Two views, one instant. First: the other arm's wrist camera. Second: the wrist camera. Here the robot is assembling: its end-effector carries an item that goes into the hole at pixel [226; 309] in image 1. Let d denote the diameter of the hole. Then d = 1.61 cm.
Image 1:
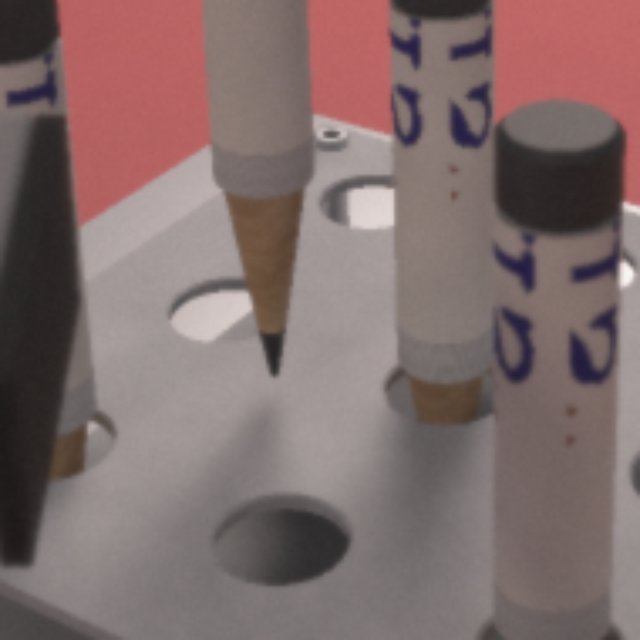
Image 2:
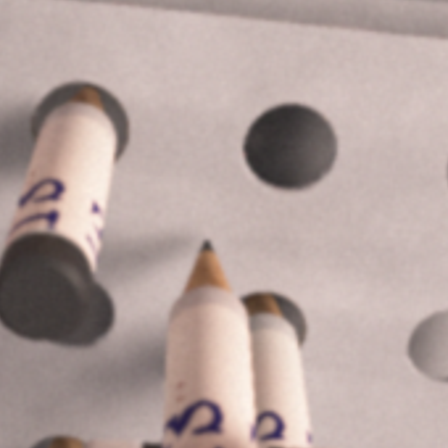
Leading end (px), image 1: (274, 373)
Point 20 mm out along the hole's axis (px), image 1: (218, 183)
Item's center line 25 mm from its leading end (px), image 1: (265, 206)
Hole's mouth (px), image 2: (288, 149)
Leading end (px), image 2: (206, 242)
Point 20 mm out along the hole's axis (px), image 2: (296, 194)
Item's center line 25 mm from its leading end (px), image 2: (207, 308)
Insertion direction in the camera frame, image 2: [-0.01, -0.53, 0.85]
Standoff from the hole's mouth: 2.8 mm
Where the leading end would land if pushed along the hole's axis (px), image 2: (206, 236)
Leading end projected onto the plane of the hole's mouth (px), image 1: (275, 391)
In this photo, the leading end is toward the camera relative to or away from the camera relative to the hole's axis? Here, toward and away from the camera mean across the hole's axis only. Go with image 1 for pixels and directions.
Toward
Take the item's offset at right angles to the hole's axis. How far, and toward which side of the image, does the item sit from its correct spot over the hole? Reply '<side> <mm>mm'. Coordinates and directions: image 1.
right 5.9mm
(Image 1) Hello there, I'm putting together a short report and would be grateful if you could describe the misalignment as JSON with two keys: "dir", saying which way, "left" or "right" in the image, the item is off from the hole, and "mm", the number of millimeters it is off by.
{"dir": "right", "mm": 5.9}
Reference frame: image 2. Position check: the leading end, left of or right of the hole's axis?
Left
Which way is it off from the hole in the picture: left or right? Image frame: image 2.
Left
